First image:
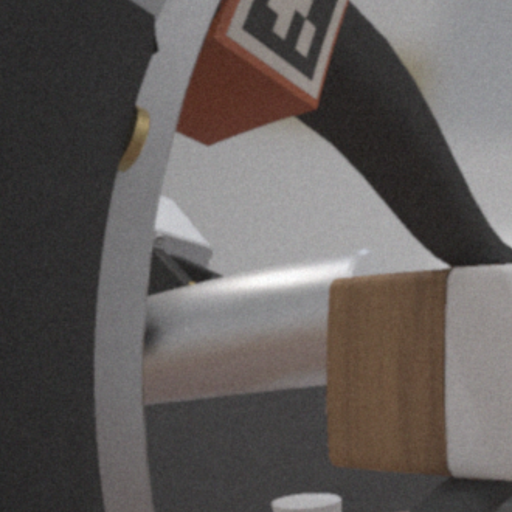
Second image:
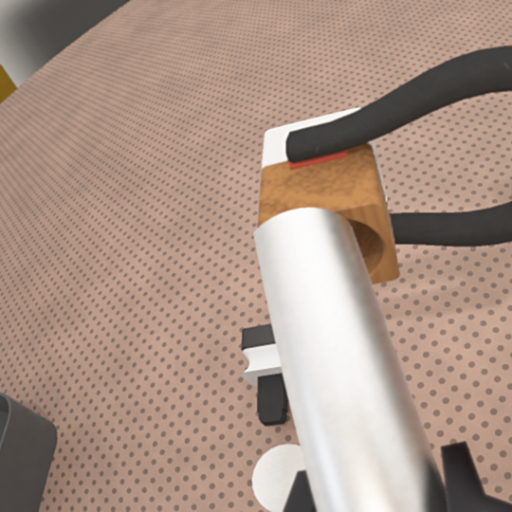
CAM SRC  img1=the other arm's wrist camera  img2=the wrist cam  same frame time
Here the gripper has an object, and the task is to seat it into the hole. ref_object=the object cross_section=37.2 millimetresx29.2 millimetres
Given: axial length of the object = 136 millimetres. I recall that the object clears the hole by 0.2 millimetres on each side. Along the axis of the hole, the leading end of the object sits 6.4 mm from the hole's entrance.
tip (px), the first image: (375, 313)
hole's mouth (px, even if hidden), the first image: (376, 372)
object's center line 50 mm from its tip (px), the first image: (245, 333)
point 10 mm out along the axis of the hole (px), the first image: (348, 372)
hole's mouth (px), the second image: (332, 256)
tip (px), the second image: (299, 244)
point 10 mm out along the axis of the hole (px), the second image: (334, 277)
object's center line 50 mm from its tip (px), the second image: (336, 378)
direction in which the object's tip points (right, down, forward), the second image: [-0.28, -0.77, 0.57]
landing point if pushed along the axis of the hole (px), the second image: (298, 230)
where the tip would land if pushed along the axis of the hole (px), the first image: (393, 312)

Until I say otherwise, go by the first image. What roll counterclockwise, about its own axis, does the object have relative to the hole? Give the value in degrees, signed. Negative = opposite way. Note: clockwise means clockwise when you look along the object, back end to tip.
2

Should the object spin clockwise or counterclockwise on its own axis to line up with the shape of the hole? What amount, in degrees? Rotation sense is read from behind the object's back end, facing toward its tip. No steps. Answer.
clockwise, 2 degrees

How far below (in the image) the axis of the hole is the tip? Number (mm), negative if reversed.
-16.0

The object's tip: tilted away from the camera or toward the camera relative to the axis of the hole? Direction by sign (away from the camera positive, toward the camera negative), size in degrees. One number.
10

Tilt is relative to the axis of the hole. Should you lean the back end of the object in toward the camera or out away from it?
away

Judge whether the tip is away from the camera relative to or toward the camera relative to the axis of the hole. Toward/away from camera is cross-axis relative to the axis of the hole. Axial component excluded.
away

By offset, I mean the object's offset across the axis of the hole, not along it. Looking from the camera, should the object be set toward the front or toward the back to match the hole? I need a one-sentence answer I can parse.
It should be set toward the front.
